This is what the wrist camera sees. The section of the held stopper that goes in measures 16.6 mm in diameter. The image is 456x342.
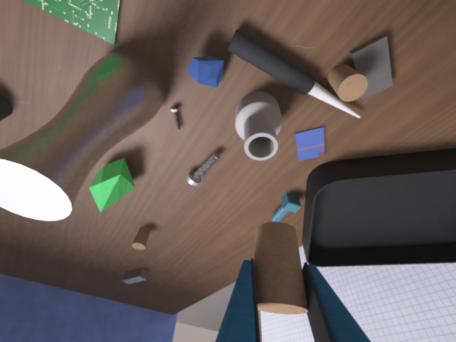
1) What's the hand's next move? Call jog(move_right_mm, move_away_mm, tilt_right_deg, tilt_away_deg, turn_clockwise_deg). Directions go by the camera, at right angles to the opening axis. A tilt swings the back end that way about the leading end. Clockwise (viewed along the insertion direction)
jog(-2.0, 8.8, 5, -7, 0)
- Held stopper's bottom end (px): (275, 231)
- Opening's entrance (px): (261, 147)
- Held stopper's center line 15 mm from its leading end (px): (277, 271)
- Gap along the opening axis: 70 mm
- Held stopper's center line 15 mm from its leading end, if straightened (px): (280, 269)
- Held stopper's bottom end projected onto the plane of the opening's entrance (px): (262, 135)
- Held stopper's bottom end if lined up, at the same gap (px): (272, 243)
